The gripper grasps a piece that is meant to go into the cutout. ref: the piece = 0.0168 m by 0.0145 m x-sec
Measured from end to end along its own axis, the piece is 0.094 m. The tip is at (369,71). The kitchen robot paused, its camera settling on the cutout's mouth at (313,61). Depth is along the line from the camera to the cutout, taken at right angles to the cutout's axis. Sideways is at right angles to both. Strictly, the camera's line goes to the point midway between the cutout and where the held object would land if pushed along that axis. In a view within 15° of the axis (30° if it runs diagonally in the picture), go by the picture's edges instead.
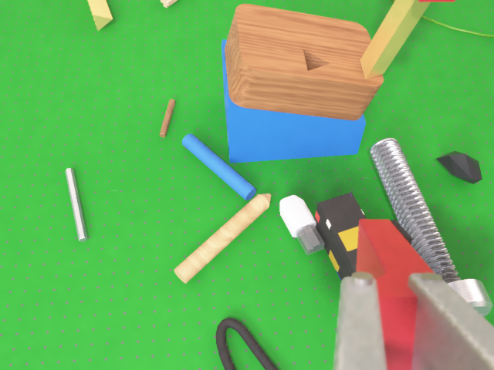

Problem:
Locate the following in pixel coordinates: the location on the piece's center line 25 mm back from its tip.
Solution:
(389,39)
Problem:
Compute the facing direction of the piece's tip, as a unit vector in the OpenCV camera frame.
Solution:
[-0.26, 0.55, 0.79]
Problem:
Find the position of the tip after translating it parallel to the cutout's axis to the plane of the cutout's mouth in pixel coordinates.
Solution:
(368,72)
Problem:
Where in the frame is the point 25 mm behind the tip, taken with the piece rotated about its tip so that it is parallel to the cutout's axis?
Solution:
(388,38)
